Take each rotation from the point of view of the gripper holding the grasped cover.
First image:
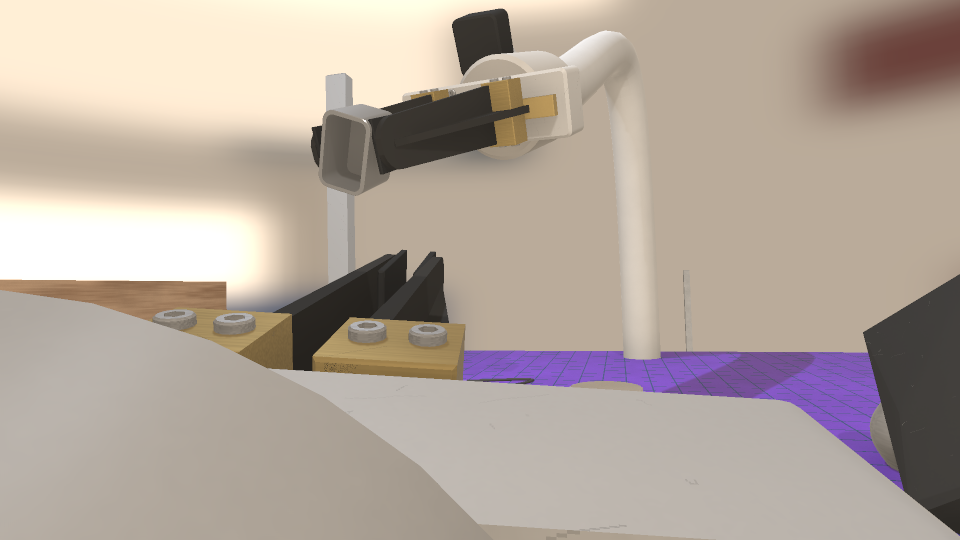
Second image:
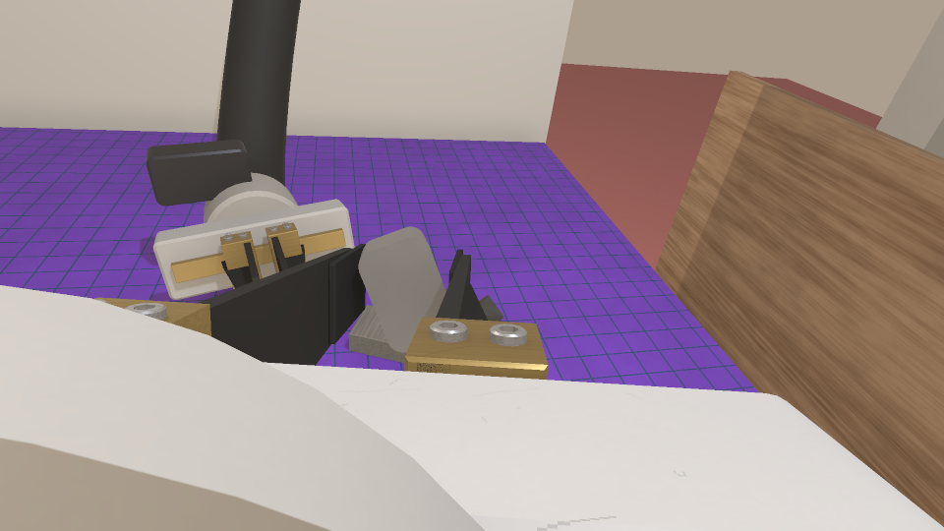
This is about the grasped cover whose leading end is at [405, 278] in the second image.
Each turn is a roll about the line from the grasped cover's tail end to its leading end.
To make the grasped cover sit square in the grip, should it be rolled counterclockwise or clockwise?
Clockwise

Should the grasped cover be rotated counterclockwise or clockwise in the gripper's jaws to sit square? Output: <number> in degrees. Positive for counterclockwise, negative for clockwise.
-22
